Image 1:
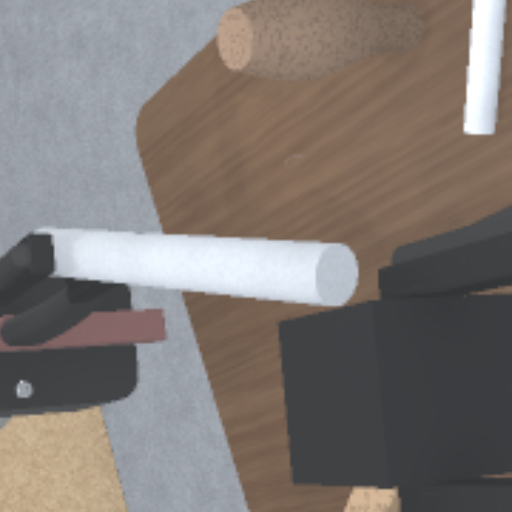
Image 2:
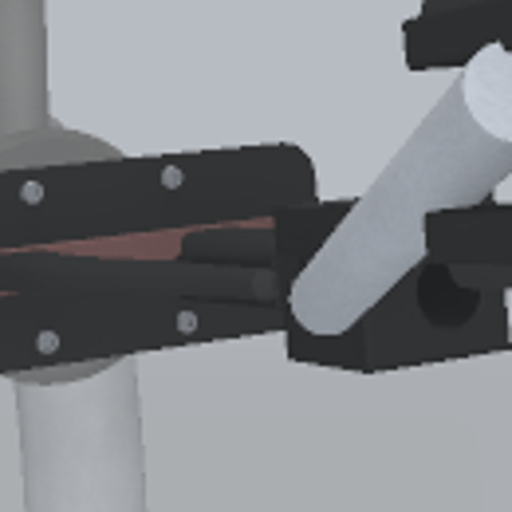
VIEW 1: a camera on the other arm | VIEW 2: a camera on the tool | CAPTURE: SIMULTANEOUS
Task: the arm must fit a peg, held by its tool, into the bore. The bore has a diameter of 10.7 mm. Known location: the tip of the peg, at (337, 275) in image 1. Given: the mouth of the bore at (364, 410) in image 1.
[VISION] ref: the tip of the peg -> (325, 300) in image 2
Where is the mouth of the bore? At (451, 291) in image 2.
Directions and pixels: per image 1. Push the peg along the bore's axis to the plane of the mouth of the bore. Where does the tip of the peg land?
(343, 273)
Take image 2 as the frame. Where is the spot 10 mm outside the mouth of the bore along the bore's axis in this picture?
(488, 294)
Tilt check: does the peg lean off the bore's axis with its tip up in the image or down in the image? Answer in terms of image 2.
down
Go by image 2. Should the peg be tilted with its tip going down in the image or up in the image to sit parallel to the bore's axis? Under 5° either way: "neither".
up
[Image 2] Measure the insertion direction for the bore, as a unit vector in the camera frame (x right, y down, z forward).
[-0.38, 0.07, 0.92]
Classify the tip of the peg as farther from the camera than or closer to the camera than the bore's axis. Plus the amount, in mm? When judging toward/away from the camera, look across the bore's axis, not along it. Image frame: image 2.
21.4 mm closer
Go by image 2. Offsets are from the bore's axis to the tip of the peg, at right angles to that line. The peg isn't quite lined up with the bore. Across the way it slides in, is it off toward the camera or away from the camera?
toward
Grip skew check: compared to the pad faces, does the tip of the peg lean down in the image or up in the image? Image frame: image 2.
down
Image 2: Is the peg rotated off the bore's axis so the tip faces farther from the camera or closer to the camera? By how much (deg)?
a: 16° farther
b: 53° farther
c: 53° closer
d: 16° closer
a
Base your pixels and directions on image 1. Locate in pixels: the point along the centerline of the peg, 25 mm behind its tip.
(230, 266)
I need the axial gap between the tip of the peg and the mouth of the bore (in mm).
1.9
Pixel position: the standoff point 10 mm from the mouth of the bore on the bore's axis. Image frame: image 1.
(332, 412)
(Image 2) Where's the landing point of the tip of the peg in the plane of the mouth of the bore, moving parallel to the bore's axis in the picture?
(318, 300)
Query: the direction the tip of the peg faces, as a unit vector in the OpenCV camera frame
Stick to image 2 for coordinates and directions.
[-0.13, 0.34, 0.93]
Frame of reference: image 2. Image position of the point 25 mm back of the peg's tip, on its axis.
(366, 254)
